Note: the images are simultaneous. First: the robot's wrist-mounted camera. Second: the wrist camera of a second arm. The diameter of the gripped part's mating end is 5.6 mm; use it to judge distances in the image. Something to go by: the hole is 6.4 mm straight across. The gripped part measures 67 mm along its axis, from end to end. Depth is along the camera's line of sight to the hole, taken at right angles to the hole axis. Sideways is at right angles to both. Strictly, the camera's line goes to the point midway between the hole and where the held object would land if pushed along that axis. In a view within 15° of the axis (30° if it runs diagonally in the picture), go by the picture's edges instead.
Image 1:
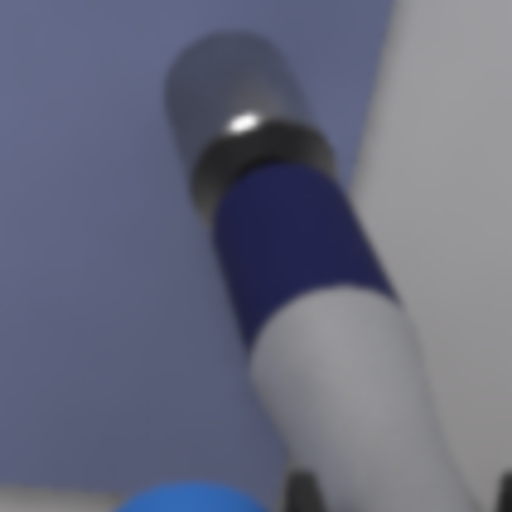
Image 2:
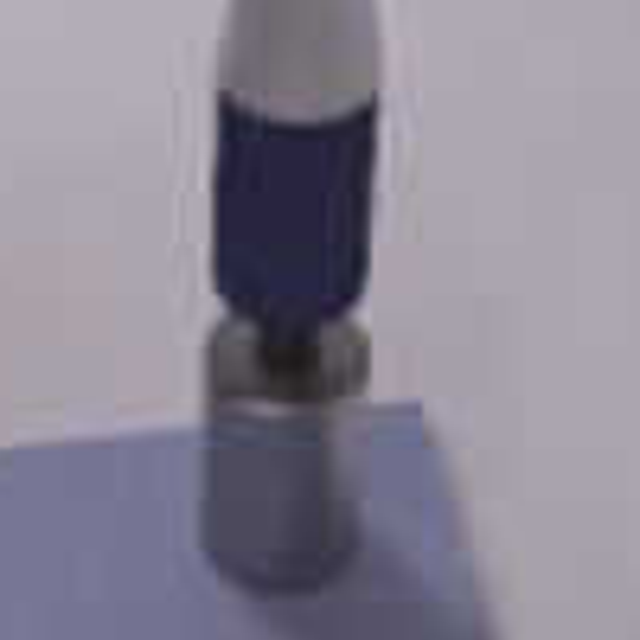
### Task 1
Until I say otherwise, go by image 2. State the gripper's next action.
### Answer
It's lined up and straight, so push it straight in.
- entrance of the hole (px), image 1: (265, 185)
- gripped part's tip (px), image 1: (265, 186)
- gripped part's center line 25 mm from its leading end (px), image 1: (316, 312)
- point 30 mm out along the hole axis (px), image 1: (328, 341)
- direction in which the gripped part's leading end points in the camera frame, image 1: [0.00, -0.43, 0.90]
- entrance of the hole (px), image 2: (287, 349)
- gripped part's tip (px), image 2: (287, 348)
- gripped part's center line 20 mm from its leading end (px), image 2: (293, 181)
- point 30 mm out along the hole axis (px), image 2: (297, 92)
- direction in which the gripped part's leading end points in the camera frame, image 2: [-0.03, 0.71, 0.70]
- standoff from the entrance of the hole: 0.2 mm
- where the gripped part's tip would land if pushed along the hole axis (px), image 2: (287, 350)
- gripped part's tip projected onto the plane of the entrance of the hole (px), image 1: (265, 185)
